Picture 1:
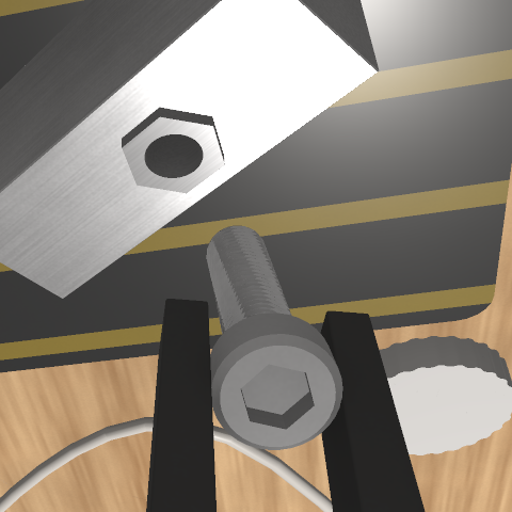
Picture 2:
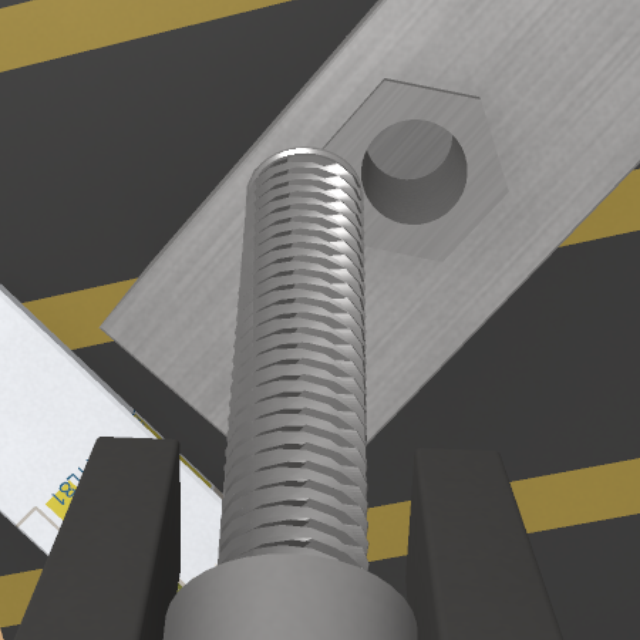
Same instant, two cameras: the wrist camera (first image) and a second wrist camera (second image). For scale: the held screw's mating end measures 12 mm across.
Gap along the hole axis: 26 mm
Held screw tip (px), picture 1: (235, 252)
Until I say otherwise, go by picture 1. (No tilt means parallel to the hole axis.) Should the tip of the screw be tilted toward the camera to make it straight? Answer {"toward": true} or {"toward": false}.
{"toward": true}
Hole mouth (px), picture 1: (173, 156)
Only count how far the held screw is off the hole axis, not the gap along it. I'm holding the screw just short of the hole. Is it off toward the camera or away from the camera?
It's off away from the camera.
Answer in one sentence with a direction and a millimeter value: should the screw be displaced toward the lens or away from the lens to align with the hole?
It should be displaced 3 mm toward the lens.
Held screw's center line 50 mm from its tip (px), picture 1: (266, 359)
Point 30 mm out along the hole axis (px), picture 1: (179, 259)
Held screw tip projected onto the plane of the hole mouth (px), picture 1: (226, 163)
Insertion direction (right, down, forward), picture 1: [0.04, -0.77, 0.64]
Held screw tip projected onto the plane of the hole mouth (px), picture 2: (316, 158)
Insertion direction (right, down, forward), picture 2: [0.11, -0.26, 0.96]
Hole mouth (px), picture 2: (414, 172)
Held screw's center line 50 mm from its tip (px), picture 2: (292, 589)
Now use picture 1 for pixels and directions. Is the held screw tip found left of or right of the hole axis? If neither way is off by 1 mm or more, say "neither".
Right
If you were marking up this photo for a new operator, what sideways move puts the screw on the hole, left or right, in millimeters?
Left, 11 mm
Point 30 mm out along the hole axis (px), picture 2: (420, 215)
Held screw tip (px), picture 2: (305, 191)
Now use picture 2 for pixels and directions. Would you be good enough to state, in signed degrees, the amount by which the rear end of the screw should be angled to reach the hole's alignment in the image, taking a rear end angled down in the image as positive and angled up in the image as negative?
-28°
